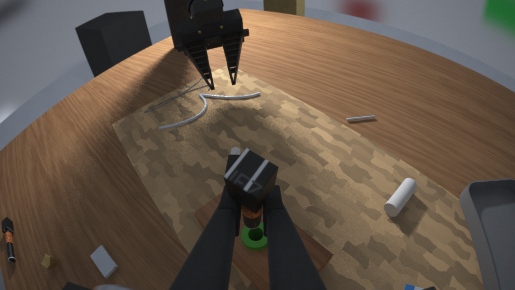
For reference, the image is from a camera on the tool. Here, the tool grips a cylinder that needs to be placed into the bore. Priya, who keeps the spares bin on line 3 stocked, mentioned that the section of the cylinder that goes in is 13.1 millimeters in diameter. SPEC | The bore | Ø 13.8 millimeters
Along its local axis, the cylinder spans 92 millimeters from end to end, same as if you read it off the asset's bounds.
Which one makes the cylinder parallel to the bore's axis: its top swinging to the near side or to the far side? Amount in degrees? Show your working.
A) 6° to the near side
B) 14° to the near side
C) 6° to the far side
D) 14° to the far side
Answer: Leading end at (252, 221)
50 mm back along its center line: (251, 201)
If it were straight, that would be at (245, 184)
The difference has a component of 17.0 px to the near side
At about 1.39 px/mm, that's 17.0 / 1.39 = 12.2 mm
Its top leans asin(12.2 / 50) = 14° that way, so its leading end points to the far side
Answer: D
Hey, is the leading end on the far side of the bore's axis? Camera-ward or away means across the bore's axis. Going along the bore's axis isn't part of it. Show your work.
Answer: Leading end at (252, 221), bore at (255, 233)
Gap along the axis ≈ 37.4 mm
Pushed straight in, it lands at (255, 239)
Its miss has a component of 5.6 px to the near side
Scale that way ≈ 0.99 px/mm
Offset = 5.6 / 0.99 = 5.7 mm
Answer: no
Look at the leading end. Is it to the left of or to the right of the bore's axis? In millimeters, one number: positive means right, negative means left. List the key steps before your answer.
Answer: Leading end at (252, 221), bore at (255, 233)
Gap along the axis ≈ 37.4 mm
Pushed straight in, it lands at (255, 239)
Its miss has a component of 1.2 px left
Scale that way ≈ 1.1 px/mm
Offset = 1.2 / 1.1 = 1.1 mm
Answer: -1.1
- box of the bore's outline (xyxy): [248, 227, 263, 240]
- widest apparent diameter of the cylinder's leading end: 15 px
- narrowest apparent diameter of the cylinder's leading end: 14 px
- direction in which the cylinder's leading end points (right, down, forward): [-0.02, 0.52, 0.86]
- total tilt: 14°
